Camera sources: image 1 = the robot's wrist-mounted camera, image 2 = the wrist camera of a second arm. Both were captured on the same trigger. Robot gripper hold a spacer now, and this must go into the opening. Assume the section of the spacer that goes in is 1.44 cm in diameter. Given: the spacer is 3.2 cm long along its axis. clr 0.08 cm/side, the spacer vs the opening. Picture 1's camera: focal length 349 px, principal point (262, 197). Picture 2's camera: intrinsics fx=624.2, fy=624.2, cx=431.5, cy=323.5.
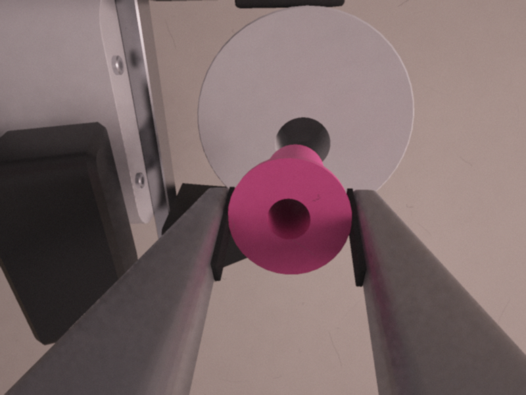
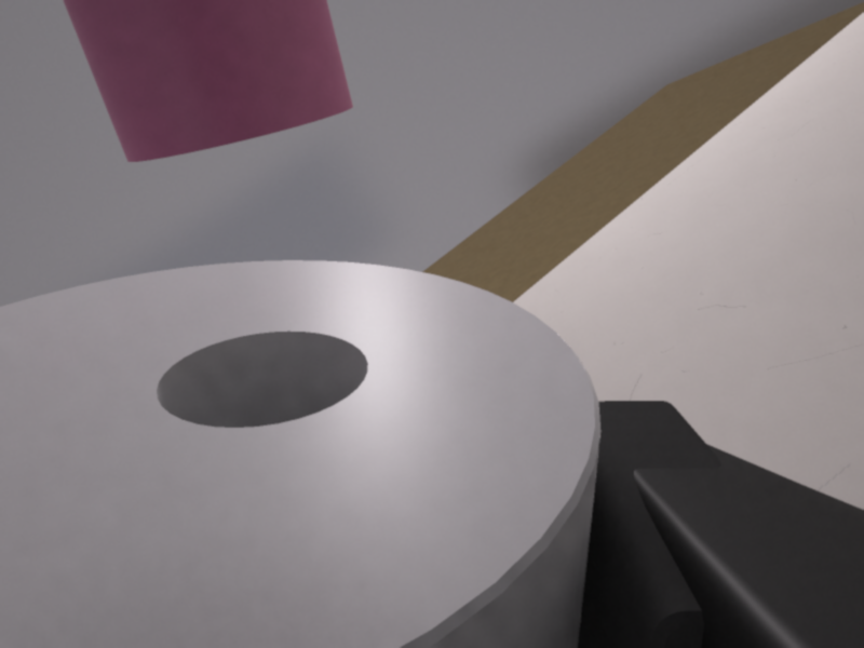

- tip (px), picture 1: (294, 173)
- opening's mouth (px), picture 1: (302, 144)
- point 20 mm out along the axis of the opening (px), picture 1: (302, 172)
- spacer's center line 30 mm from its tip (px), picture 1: (289, 214)
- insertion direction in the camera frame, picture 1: [0.10, -0.46, 0.88]
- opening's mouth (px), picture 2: (266, 372)
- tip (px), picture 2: (243, 131)
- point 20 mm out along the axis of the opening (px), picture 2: (230, 103)
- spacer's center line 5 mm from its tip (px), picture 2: (217, 48)
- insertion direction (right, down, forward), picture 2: [0.01, 0.92, 0.39]
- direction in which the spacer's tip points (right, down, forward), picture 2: [0.20, 0.89, 0.40]
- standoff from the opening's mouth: 18.4 mm
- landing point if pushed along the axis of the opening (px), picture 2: (275, 383)
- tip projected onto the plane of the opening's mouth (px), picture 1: (295, 148)

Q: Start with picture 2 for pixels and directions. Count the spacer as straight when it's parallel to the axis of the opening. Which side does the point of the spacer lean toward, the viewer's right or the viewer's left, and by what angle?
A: The viewer's right, 11°

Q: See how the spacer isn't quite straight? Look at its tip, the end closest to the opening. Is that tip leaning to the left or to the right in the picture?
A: Right

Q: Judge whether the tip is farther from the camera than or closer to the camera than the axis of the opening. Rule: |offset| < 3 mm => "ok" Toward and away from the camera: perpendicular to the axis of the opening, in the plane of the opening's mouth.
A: ok

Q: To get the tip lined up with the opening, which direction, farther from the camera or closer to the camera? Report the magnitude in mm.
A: farther, 2.2 mm
